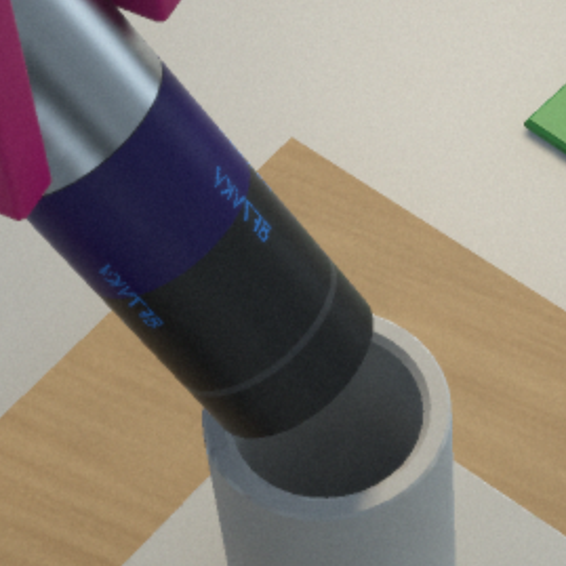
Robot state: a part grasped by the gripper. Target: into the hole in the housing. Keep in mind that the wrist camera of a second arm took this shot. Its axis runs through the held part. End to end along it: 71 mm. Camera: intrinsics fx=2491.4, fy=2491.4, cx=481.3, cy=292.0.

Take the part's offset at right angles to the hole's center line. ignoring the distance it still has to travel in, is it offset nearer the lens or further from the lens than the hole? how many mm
further from the lens, 2.2 mm
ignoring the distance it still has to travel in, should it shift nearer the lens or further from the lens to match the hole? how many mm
nearer the lens, 2.2 mm
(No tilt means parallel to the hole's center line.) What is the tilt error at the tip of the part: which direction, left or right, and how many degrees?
Right, 29°
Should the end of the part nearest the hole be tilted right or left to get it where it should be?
left
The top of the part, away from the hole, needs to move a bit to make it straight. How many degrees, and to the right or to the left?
29° to the right
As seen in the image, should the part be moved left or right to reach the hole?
Right
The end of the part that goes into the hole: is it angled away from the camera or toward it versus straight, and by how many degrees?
Toward the camera, 18°
